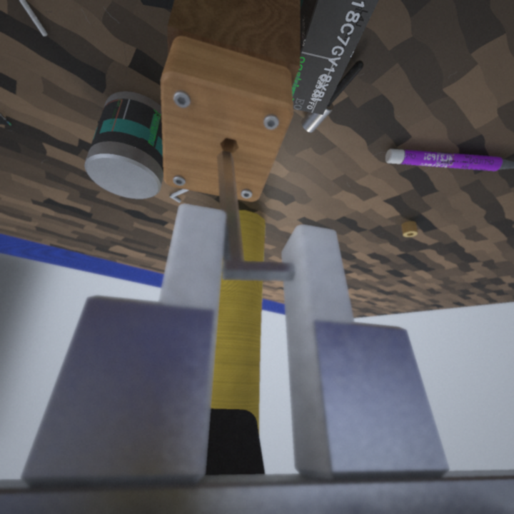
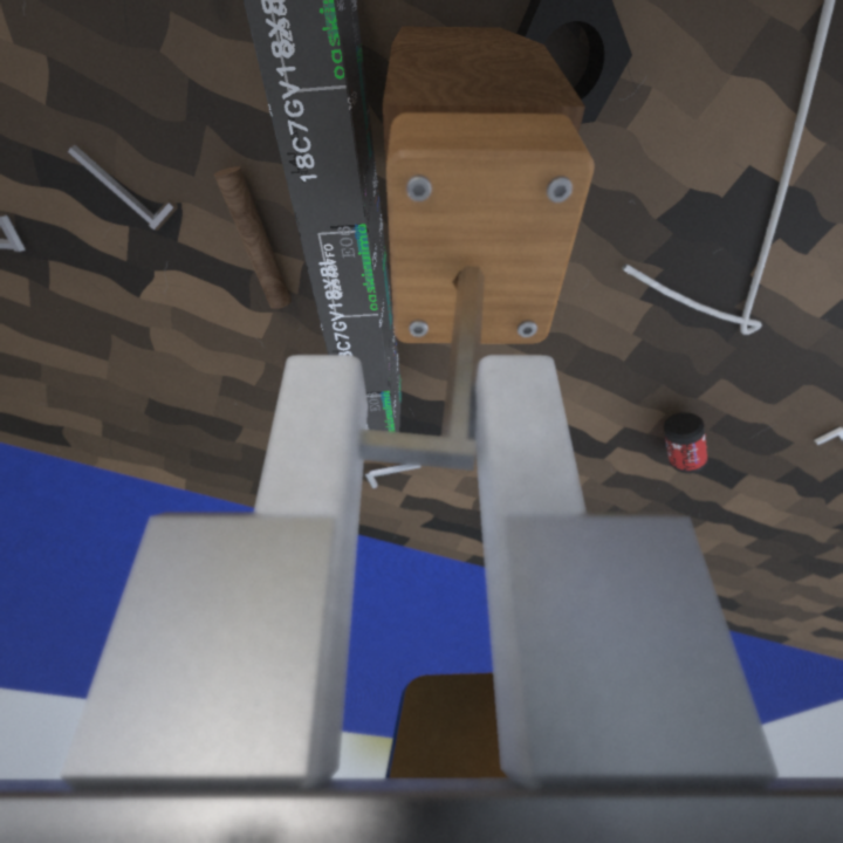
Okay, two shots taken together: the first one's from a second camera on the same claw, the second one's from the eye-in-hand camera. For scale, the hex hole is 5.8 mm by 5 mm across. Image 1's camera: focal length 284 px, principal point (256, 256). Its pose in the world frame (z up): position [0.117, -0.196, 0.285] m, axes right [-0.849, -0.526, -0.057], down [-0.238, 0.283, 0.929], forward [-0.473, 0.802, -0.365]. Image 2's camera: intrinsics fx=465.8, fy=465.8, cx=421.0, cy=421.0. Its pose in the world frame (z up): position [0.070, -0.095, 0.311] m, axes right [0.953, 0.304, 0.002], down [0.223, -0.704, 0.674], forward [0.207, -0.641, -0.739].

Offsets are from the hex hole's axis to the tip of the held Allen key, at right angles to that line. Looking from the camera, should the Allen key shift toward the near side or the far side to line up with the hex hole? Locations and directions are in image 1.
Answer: Near side
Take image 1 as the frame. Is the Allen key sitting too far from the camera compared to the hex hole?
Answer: Yes
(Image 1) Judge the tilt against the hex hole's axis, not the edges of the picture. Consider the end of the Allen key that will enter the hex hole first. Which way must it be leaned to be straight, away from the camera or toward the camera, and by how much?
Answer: Toward the camera, 5°
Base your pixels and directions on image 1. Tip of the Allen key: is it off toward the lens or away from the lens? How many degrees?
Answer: Away from the lens, 5°
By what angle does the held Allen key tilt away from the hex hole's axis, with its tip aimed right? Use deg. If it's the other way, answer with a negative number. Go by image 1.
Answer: -7
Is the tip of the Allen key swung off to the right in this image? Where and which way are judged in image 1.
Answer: No.
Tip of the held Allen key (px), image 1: (225, 156)
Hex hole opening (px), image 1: (229, 145)
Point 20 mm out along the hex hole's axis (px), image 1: (224, 196)
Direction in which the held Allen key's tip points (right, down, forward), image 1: [-0.11, -0.84, 0.54]
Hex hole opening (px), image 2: (466, 282)
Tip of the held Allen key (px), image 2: (471, 274)
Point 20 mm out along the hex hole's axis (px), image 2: (473, 349)
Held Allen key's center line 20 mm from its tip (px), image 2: (465, 350)
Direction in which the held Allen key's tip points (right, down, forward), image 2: [0.11, -0.82, 0.56]
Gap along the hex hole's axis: 2 mm
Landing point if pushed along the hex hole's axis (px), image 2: (471, 269)
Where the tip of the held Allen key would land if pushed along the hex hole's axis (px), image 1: (225, 152)
